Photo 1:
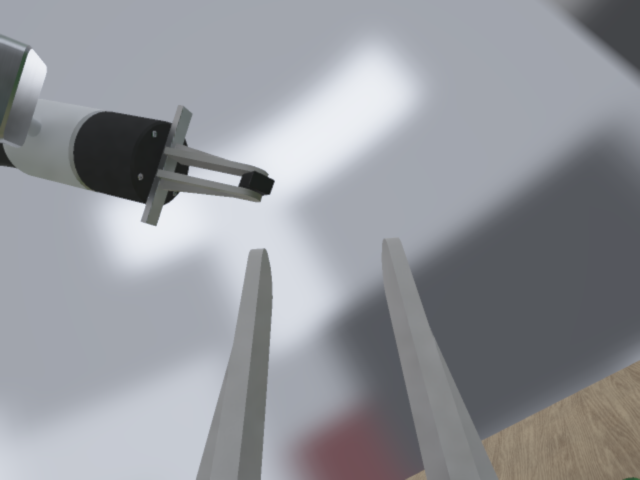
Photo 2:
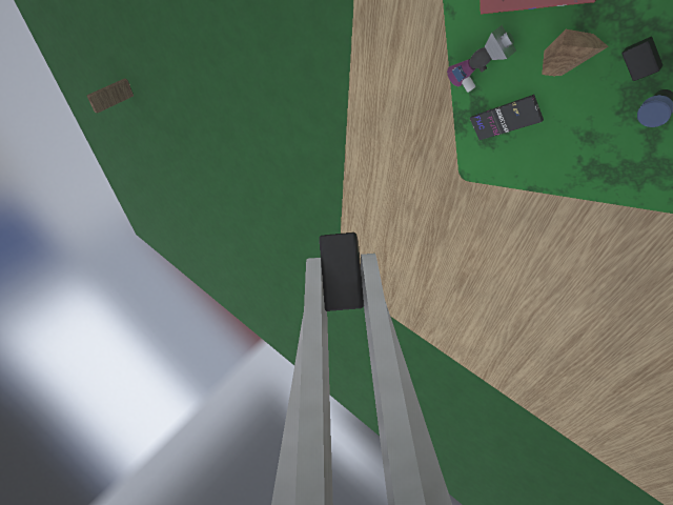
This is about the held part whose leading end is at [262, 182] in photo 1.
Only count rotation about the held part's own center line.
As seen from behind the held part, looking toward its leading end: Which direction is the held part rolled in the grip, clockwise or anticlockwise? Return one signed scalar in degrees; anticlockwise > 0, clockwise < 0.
+4
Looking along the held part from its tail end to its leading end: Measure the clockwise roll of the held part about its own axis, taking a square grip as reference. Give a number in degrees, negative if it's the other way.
-4
